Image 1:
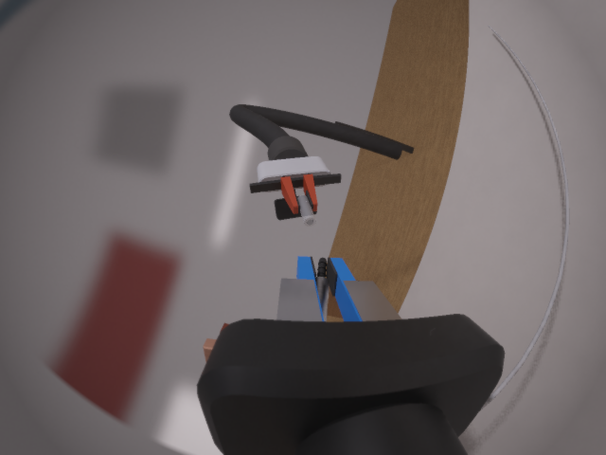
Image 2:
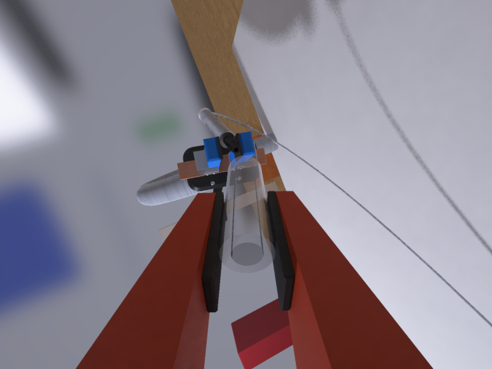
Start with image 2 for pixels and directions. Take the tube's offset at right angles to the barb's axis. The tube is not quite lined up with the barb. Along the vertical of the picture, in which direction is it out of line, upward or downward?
Upward
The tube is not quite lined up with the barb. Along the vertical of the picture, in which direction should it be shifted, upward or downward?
Downward
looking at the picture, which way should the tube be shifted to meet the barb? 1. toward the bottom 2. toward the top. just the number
1
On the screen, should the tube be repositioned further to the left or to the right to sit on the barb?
It should be repositioned further to the right.
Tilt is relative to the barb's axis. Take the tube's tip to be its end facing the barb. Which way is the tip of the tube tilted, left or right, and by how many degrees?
Right, 19 degrees
